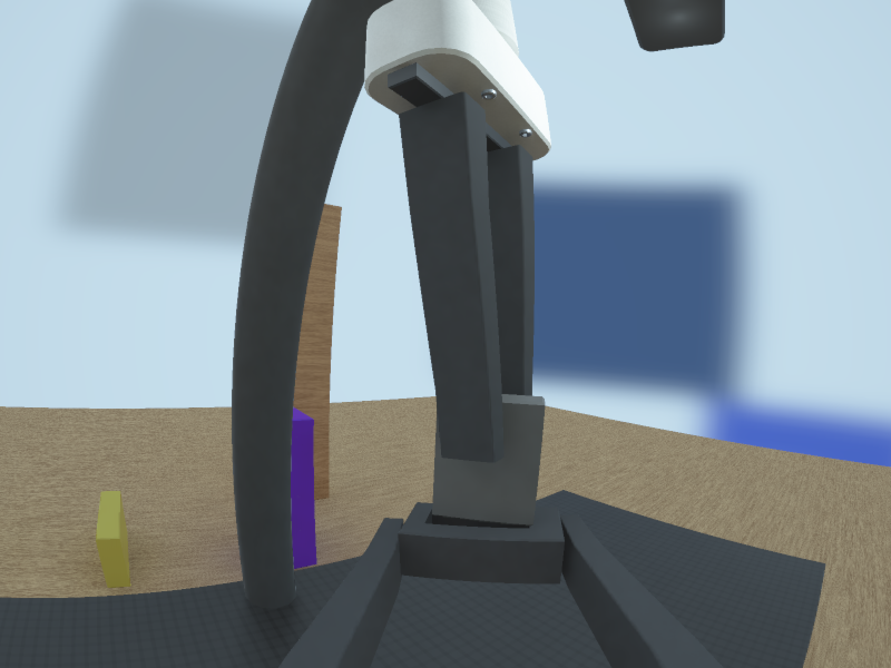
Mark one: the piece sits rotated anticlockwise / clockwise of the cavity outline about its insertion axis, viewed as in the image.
clockwise

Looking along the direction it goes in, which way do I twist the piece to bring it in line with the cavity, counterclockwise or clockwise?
Twist it 3° counterclockwise.

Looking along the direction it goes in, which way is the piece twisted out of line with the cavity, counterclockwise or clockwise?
It's twisted 3° clockwise out of line.

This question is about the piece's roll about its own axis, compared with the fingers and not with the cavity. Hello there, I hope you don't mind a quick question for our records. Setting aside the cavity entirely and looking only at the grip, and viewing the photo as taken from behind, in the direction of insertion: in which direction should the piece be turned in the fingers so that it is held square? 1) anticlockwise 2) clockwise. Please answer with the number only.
2

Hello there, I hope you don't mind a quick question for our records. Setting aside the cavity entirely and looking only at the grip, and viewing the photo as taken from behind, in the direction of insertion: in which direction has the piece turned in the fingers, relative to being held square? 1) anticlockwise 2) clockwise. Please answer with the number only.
1

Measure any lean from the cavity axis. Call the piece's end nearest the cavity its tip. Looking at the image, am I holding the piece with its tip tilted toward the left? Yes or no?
Yes

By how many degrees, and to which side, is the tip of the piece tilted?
3° to the left

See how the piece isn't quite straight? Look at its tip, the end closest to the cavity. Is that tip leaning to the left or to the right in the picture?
Left

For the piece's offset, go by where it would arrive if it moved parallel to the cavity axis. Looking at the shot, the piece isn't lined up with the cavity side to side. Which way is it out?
Right

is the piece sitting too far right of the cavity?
yes
